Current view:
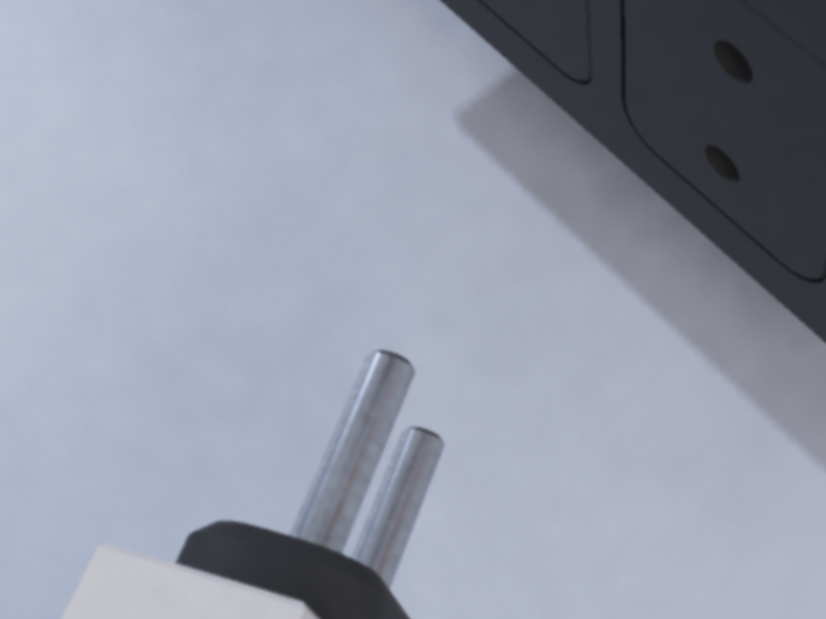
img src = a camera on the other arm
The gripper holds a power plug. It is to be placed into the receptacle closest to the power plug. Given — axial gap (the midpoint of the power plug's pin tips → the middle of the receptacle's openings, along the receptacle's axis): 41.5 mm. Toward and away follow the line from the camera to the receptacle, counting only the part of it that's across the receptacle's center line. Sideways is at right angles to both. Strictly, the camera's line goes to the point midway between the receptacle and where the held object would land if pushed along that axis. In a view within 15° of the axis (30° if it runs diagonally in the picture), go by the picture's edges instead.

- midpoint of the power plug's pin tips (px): (410, 398)
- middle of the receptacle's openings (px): (727, 116)
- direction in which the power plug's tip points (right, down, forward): [0.26, -0.80, 0.53]
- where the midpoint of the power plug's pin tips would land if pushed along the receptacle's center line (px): (728, 127)
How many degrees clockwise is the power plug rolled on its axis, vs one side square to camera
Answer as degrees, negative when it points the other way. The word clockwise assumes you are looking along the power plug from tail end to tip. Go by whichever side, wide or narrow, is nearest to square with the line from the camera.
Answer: -15.7
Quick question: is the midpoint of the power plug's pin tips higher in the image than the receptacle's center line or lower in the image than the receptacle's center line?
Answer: lower
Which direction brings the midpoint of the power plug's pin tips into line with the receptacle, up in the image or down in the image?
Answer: up
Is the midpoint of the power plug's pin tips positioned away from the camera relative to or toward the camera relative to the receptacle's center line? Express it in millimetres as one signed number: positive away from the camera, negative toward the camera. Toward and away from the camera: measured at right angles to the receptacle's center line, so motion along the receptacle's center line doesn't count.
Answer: 1.7
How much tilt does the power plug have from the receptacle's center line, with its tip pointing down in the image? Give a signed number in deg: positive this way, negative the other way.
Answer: -27.5
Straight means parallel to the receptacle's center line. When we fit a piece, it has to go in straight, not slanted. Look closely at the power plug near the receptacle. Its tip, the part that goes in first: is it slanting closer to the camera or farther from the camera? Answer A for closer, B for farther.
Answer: B
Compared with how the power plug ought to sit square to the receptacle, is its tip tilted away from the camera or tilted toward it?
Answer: Away from the camera
